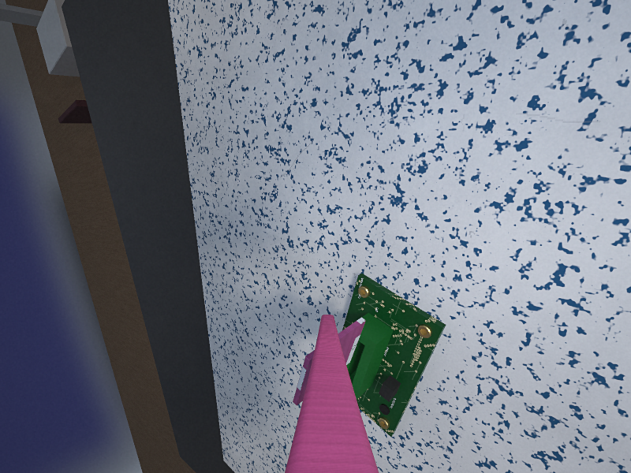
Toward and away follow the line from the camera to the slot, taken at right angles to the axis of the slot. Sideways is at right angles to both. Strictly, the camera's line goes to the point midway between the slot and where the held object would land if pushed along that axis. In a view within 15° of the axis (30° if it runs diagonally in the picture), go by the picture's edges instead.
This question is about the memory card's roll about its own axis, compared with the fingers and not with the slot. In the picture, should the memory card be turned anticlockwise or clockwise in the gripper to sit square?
anticlockwise
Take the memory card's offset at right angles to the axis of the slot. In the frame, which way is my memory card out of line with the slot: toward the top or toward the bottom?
top
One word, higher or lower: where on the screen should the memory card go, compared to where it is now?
lower
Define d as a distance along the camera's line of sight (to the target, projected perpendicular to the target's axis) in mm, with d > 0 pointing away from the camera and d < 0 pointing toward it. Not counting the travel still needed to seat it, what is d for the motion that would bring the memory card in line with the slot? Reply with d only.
15.6
